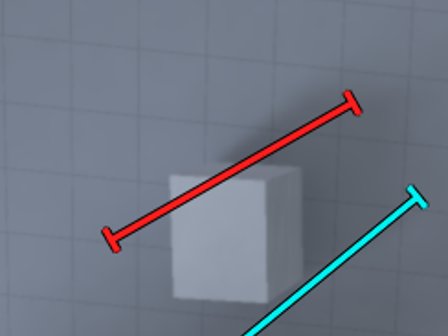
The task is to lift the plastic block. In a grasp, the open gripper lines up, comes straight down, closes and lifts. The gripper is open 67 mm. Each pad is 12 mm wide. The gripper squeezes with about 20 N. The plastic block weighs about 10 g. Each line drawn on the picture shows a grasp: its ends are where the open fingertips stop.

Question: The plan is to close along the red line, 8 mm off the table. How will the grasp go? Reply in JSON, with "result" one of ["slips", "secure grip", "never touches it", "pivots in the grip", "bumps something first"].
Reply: {"result": "slips"}
